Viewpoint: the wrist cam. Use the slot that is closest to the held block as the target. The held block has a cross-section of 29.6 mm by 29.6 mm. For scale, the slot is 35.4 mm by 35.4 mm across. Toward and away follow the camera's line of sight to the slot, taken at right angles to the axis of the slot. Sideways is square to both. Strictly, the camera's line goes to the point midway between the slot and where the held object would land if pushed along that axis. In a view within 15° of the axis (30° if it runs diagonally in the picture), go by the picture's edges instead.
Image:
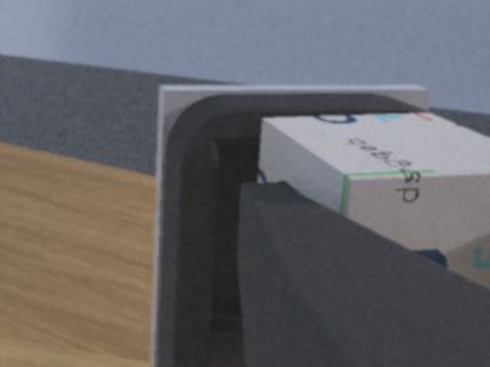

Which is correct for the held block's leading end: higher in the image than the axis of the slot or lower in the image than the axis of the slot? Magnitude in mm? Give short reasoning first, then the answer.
Leading end at (337, 197), slot at (317, 244)
Gap along the axis ≈ 1.7 mm
Pushed straight in, it lands at (332, 193)
Its miss has a component of 48.9 px up in the image
Scale that way ≈ 5.71 px/mm
Offset = 48.9 / 5.71 = 8.6 mm
Final answer: 8.6 mm higher
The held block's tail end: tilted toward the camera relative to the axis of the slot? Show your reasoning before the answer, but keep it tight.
If it were straight, the held block would be seen about 36° from end-on
It's seen about 41° from end-on
Its tail end leans 41 - 36 = 5° away from the camera, so its leading end points toward the camera
Final answer: No
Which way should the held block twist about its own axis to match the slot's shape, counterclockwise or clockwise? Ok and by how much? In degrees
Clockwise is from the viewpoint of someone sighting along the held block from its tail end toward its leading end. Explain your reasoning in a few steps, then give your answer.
Across its leading end, its midline runs from (329, 273) to (345, 117)
Matched to the slot, that would run from (329, 273) to (346, 117)
So it's rolled about 0°
Final answer: 0°
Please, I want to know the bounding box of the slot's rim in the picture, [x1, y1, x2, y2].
[213, 147, 423, 339]
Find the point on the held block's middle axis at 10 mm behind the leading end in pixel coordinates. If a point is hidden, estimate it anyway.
(375, 226)
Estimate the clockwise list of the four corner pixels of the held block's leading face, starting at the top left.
(263, 119), (425, 114), (405, 268), (251, 278)
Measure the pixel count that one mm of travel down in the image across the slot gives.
5.7
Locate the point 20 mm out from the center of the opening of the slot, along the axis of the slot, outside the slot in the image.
(387, 313)
